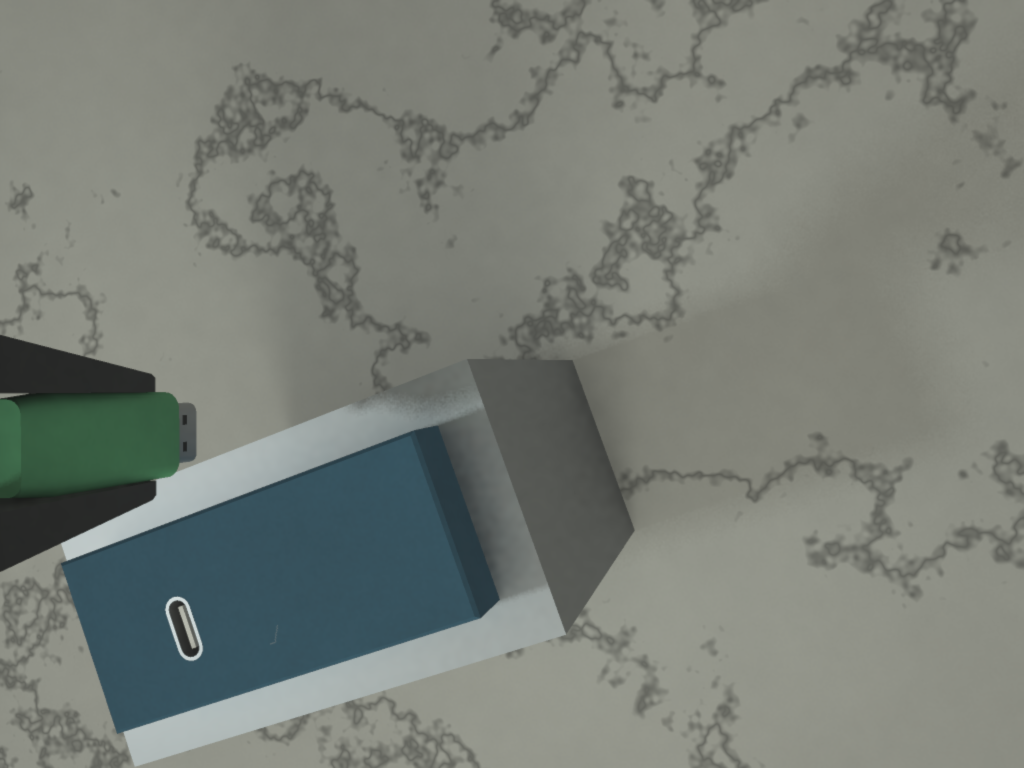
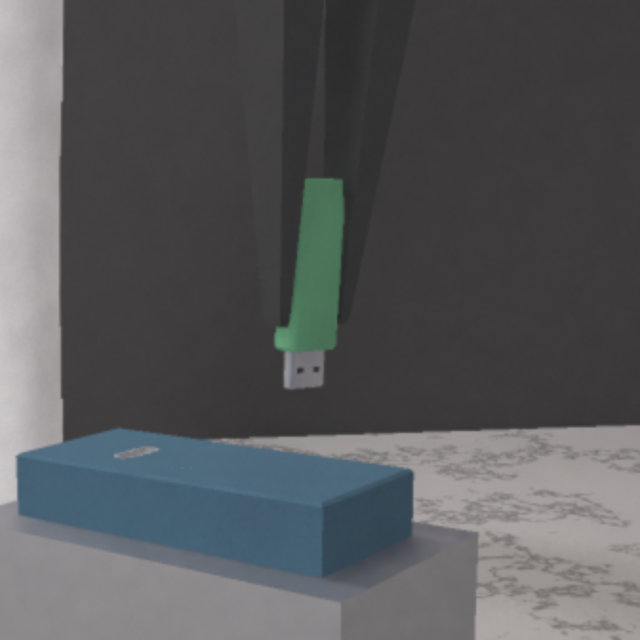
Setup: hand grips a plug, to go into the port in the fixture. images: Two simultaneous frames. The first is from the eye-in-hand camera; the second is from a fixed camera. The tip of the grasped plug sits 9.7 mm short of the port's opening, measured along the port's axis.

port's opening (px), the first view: (184, 628)
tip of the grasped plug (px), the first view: (189, 432)
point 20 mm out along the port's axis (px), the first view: (97, 669)
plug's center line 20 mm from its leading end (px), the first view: (101, 439)
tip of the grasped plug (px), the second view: (303, 386)
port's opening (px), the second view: (136, 452)
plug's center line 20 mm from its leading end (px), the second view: (309, 276)
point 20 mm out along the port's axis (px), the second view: (133, 340)
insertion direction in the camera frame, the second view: [0.02, 0.98, 0.21]
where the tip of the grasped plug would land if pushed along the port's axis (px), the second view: (302, 438)
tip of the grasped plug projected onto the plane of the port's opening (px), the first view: (225, 427)
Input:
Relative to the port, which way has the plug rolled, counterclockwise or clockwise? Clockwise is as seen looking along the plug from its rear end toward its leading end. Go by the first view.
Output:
clockwise
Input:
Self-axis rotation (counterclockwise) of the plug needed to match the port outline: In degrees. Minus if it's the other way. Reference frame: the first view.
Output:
20
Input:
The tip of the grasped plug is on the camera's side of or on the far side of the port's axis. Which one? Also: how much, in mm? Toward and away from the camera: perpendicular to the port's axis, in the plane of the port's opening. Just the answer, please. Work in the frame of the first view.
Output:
16.4 mm to the camera's side
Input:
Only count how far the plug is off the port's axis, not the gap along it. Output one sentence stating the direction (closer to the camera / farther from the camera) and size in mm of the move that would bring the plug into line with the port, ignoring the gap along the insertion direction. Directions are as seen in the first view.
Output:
Move it 16.4 mm farther from the camera.
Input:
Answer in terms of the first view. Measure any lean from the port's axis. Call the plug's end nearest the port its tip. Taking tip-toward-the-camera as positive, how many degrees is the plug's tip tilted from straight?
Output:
-3 degrees
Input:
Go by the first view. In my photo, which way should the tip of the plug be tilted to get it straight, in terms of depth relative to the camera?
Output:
Toward the camera
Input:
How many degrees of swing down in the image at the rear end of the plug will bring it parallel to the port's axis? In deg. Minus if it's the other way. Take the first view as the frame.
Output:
1
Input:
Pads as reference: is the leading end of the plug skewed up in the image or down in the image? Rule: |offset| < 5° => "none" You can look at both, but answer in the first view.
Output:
none
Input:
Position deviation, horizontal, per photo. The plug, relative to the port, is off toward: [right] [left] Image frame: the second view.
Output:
Right
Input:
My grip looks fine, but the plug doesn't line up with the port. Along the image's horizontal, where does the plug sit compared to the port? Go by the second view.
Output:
To the right of it.
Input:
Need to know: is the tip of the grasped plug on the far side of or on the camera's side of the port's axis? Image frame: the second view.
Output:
far side
